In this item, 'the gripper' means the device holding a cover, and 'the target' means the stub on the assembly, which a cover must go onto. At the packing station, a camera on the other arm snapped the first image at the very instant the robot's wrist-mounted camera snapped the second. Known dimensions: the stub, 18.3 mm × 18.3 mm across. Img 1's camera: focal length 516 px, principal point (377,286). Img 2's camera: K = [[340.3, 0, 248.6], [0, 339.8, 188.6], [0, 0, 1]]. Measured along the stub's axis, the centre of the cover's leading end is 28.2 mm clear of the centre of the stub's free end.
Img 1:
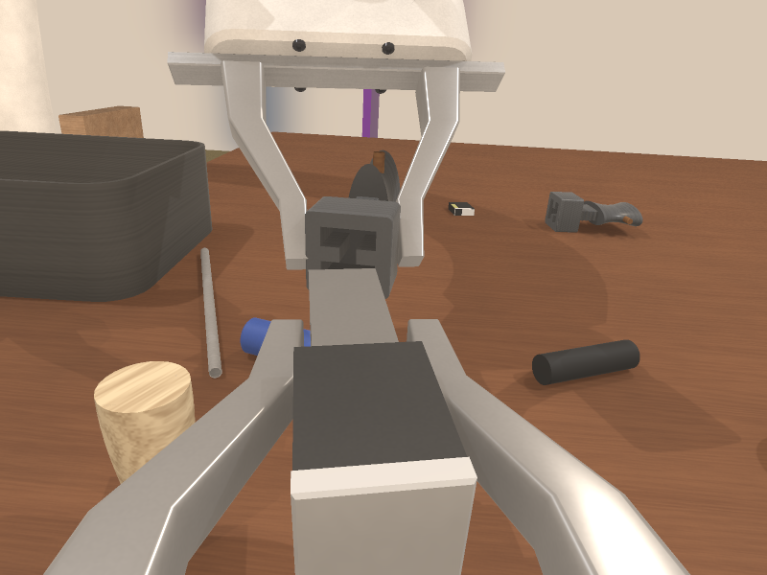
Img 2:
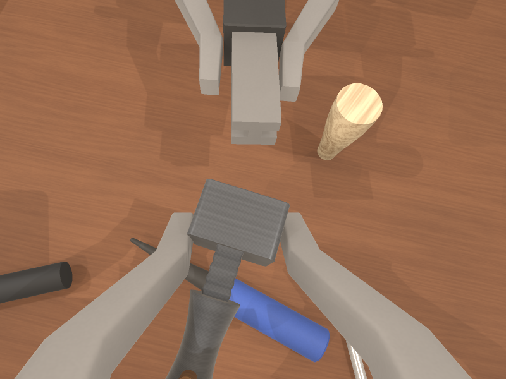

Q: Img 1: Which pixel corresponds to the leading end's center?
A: (347,256)
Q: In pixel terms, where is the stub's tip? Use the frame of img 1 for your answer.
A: (342,298)
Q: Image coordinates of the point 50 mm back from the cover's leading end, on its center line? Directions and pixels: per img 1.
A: (374,215)
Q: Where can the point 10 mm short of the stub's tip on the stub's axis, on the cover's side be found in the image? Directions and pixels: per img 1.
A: (339,282)
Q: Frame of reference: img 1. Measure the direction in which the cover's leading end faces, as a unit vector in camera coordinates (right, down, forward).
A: [-0.17, 0.39, -0.90]
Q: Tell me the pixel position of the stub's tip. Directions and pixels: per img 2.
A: (255,133)
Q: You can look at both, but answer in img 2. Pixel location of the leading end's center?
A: (246,201)
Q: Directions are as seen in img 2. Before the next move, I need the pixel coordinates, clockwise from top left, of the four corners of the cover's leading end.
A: (206,177), (291,203), (278,220), (210,199)
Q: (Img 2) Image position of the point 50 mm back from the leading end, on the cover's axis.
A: (201,342)
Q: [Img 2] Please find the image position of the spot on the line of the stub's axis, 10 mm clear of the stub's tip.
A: (255,156)
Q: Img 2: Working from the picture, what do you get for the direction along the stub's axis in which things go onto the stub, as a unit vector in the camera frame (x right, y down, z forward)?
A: [-0.02, -0.94, 0.33]
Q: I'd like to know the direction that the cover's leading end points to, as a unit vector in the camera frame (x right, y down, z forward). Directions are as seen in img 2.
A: [0.29, -0.91, 0.29]
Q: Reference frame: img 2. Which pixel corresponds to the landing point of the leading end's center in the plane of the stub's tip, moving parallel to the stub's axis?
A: (245,132)
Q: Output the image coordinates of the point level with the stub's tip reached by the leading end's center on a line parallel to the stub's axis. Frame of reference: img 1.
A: (356,296)
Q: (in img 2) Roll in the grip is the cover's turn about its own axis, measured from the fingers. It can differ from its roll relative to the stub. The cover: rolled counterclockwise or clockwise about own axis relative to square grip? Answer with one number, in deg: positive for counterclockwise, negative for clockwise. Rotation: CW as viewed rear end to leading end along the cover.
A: 0
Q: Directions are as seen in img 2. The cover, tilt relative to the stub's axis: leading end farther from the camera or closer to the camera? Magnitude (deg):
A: closer, 2°
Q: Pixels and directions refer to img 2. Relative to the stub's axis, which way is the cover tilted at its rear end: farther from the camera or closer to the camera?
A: farther
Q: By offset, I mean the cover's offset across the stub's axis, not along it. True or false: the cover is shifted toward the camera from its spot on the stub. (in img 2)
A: True
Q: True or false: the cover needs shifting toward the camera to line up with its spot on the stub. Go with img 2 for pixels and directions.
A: False
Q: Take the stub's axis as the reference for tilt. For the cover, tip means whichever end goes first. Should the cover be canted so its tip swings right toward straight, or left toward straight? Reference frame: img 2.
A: Left
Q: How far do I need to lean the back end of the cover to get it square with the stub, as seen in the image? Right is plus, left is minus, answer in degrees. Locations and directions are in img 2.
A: 18°
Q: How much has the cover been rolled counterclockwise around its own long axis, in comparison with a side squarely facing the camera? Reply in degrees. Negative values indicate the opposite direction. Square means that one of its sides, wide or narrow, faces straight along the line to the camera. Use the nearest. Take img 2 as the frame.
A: +1
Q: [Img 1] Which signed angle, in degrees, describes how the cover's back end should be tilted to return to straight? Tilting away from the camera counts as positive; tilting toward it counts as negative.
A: -6°
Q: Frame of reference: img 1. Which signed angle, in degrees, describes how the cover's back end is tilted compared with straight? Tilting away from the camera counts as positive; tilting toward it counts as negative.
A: +6°
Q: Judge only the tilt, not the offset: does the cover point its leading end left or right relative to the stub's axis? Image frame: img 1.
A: left
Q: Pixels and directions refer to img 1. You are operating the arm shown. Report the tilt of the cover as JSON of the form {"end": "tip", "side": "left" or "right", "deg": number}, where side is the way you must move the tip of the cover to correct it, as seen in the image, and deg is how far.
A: {"end": "tip", "side": "right", "deg": 17}
